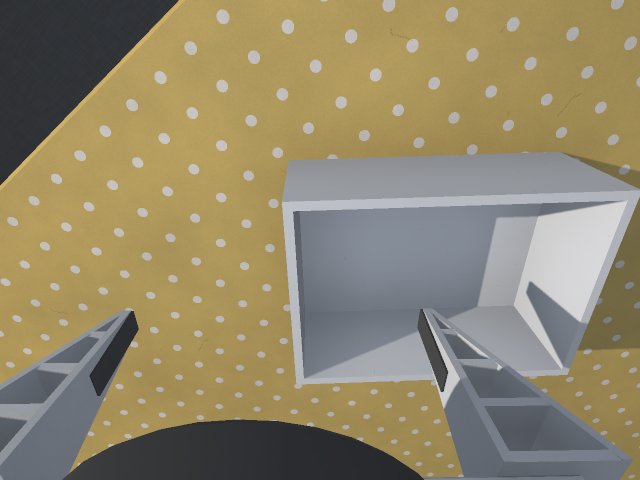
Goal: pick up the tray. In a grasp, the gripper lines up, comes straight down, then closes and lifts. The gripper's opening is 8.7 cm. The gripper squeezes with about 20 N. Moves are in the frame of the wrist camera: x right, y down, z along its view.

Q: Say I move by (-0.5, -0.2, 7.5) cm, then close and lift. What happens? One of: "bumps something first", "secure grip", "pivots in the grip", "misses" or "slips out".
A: secure grip

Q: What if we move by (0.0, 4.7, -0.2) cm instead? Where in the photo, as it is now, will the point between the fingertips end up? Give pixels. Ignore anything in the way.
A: (277, 476)

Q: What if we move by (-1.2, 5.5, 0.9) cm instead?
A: (245, 476)
